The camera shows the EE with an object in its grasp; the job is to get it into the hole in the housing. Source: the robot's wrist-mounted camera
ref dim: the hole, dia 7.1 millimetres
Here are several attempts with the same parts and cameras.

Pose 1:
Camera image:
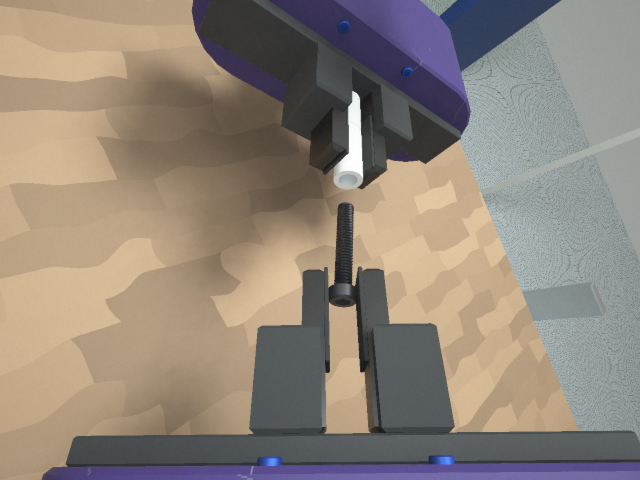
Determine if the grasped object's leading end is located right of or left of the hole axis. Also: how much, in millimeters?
1.0 mm left
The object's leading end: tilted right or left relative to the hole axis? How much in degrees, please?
2 deg right
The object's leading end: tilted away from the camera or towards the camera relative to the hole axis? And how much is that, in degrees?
3 deg away
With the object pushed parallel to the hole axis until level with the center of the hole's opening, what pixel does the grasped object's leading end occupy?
[345, 182]
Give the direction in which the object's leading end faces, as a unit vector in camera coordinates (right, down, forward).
[0.06, -0.84, 0.53]

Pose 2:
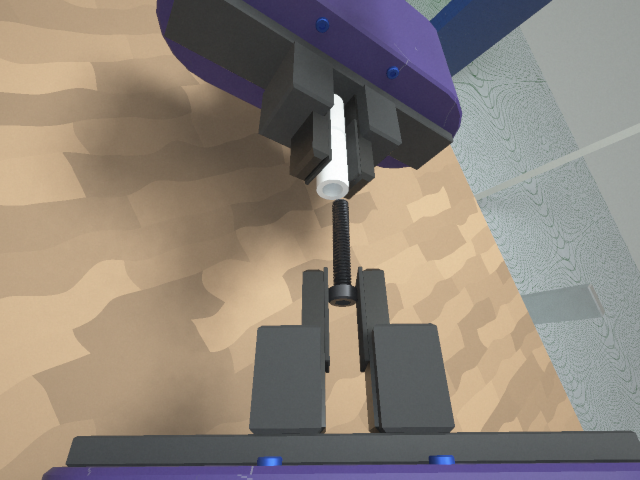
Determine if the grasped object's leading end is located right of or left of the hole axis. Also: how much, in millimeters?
2.5 mm right
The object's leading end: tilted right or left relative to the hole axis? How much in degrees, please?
1 deg right
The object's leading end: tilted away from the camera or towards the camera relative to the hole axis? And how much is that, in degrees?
3 deg towards
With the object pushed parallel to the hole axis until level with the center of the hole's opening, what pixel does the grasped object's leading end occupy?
[340, 202]
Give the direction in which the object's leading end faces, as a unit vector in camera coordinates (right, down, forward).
[0.01, -0.88, 0.47]

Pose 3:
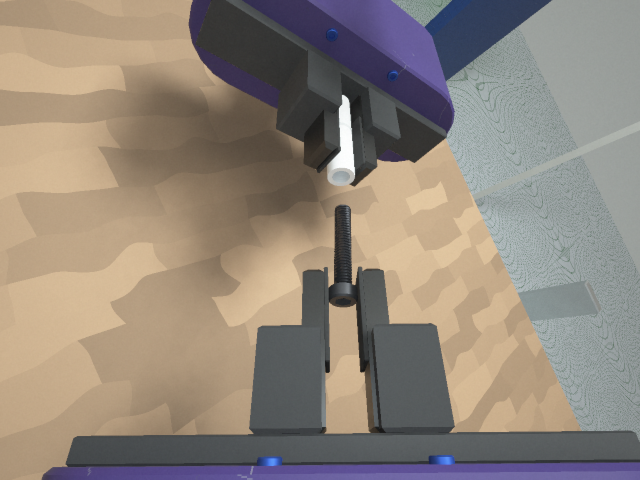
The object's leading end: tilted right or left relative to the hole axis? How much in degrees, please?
2 deg right
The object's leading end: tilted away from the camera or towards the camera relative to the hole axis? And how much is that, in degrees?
4 deg away
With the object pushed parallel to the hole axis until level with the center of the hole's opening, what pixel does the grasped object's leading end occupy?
[340, 172]
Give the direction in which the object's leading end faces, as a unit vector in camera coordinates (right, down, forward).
[0.03, -0.82, 0.57]

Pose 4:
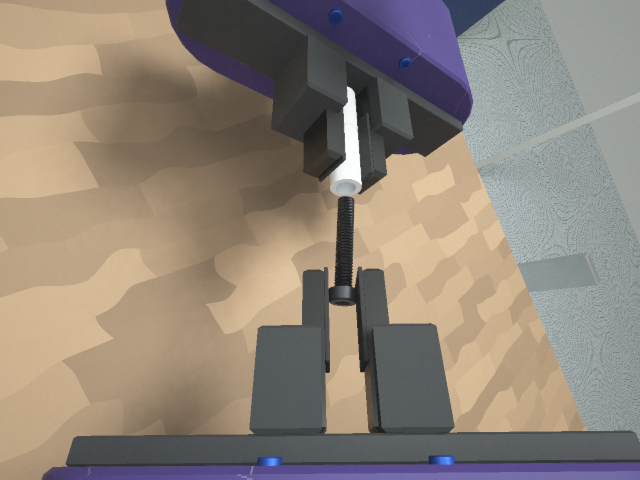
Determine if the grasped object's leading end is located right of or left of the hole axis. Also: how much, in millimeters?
0.1 mm left
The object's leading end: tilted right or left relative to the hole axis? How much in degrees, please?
4 deg right
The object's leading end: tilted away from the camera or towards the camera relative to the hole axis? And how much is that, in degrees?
2 deg towards
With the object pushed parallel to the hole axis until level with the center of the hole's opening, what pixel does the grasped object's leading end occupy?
[345, 192]
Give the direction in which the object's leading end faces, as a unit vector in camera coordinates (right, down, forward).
[0.06, -0.91, 0.40]
